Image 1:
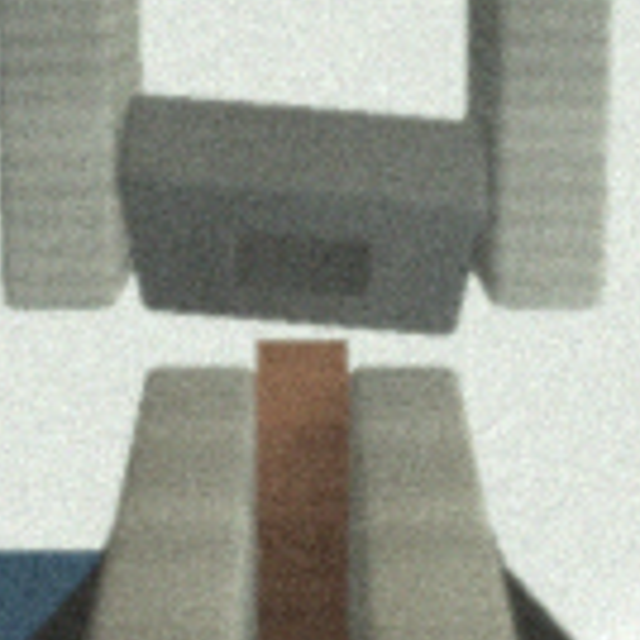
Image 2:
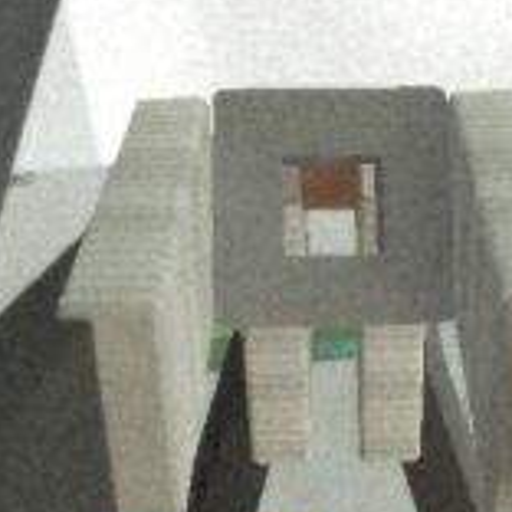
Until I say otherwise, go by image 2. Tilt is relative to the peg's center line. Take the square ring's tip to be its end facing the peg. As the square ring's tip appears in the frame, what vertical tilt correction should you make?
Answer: Tip tilted up
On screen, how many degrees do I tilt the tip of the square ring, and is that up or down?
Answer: 12°, up
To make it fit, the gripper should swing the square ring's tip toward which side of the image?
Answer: Right
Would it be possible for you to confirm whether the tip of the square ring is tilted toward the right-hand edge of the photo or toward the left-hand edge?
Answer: It is tilted toward the left-hand edge.
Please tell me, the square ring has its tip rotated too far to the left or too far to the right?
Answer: Too far to the left.
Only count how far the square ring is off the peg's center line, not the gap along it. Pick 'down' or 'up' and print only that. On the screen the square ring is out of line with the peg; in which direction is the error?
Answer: down
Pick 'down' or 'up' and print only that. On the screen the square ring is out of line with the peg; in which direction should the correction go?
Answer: up
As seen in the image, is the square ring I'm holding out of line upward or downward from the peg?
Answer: downward
